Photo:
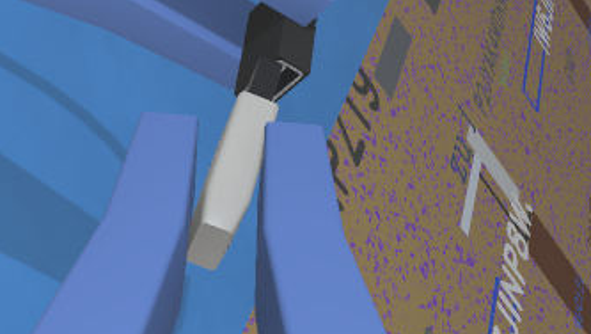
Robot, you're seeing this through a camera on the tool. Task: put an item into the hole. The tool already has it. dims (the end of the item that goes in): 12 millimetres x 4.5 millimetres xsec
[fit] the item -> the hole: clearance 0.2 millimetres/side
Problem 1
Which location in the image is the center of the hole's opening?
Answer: (271, 84)
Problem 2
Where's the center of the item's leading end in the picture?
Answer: (262, 81)
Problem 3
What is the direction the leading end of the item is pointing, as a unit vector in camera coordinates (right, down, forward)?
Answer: [0.23, -0.67, 0.70]
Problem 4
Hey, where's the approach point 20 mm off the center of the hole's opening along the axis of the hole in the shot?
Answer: (258, 166)
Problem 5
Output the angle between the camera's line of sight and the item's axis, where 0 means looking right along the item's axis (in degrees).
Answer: 41
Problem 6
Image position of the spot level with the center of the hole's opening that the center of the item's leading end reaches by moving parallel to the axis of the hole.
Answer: (263, 73)
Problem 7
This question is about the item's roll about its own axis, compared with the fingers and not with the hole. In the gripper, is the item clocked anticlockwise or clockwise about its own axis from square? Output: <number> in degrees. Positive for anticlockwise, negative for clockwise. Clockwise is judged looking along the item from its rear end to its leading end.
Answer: -14
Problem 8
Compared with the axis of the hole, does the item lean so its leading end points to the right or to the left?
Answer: Right
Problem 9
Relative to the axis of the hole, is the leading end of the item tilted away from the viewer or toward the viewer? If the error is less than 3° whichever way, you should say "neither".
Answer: Away
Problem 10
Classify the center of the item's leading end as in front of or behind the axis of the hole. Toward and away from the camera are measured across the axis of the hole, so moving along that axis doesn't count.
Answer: In front
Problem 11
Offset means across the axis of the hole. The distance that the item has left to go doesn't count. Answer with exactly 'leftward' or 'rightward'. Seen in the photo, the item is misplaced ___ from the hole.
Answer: leftward
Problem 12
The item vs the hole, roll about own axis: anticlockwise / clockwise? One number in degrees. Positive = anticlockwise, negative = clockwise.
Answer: 19
